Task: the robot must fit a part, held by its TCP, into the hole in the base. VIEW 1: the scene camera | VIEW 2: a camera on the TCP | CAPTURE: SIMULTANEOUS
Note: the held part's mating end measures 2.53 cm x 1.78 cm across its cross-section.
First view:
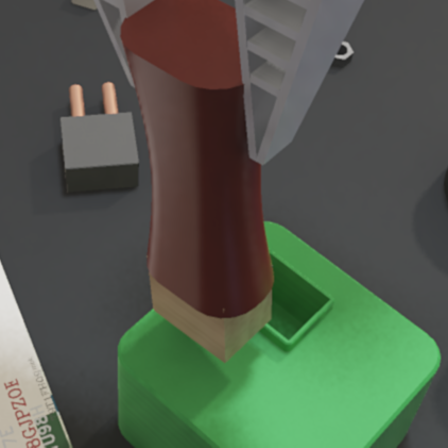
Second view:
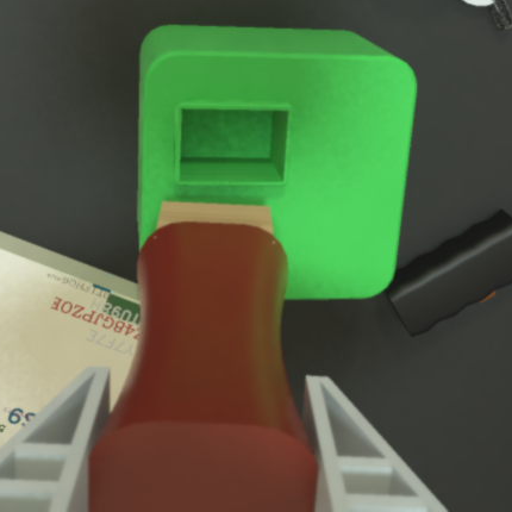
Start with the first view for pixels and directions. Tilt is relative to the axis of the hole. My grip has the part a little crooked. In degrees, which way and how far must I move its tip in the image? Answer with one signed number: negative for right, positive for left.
6°
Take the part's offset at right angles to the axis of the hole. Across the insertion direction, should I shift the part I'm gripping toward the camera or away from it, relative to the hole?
I should shift it away from the camera.
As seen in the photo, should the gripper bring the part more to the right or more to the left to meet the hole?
It should bring it more to the right.
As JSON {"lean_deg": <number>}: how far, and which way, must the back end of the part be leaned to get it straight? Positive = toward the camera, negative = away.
{"lean_deg": 4}
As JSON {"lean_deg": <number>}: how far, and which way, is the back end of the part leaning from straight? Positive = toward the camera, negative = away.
{"lean_deg": -4}
